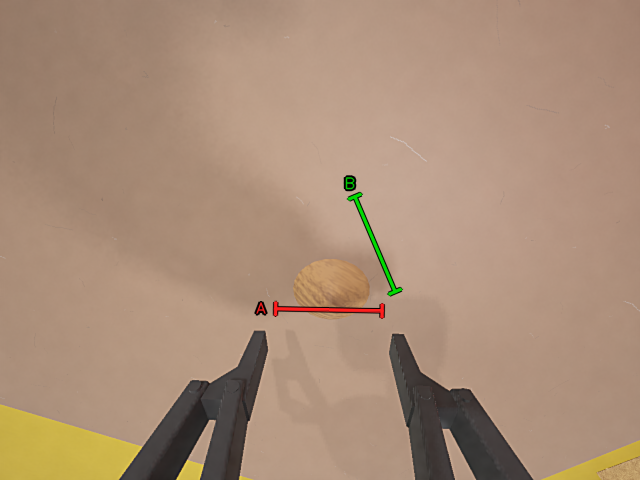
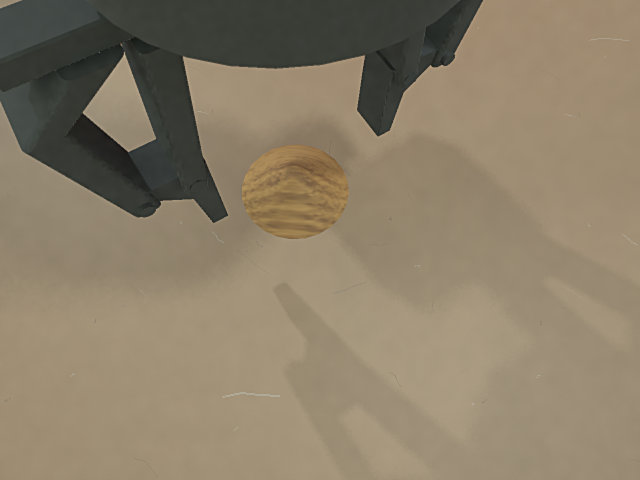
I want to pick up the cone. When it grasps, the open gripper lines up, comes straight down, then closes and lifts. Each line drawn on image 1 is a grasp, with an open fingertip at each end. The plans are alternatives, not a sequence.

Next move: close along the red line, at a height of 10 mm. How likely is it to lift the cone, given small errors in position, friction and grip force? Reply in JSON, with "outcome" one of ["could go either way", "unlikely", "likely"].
{"outcome": "unlikely"}

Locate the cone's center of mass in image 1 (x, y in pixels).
(331, 295)

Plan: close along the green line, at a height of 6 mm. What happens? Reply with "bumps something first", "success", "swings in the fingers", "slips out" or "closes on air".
closes on air
